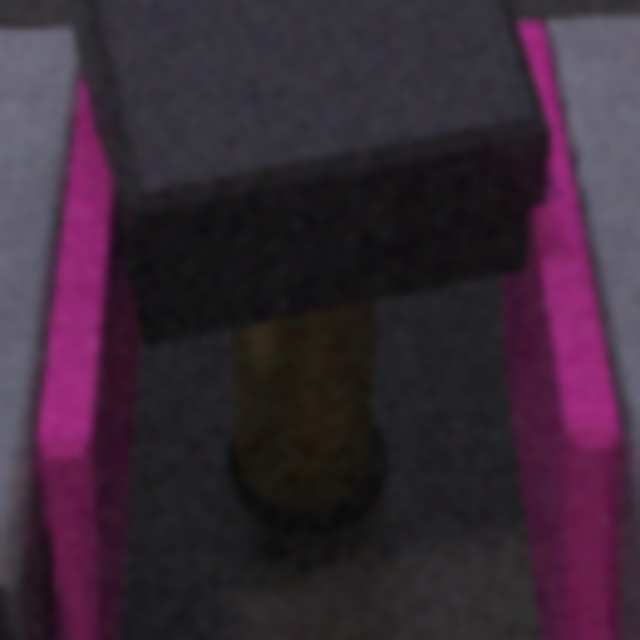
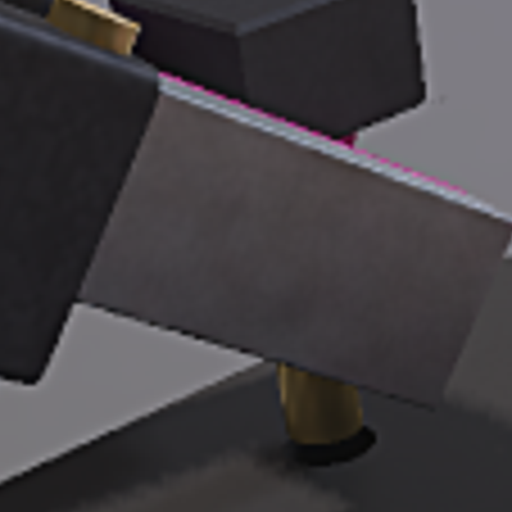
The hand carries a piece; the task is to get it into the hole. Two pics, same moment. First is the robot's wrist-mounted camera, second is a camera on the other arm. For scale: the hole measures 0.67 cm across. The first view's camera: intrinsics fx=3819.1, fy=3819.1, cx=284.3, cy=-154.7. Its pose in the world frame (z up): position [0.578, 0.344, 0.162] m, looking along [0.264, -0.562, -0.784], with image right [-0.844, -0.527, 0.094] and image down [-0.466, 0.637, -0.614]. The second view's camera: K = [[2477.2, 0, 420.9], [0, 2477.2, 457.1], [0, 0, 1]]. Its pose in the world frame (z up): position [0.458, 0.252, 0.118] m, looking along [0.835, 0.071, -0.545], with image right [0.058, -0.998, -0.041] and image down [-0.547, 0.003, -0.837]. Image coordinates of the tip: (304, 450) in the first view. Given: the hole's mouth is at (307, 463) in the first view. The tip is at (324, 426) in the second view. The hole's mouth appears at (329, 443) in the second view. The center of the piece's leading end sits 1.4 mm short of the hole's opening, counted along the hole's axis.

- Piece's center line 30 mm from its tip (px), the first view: (297, 46)
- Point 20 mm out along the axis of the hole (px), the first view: (303, 212)
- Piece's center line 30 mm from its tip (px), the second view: (265, 26)
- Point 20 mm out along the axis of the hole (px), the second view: (291, 186)
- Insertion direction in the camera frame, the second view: [0.11, 0.87, 0.47]
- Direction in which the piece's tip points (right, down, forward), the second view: [0.11, 0.87, 0.47]
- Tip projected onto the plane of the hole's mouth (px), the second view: (327, 443)
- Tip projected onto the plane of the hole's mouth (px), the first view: (305, 467)
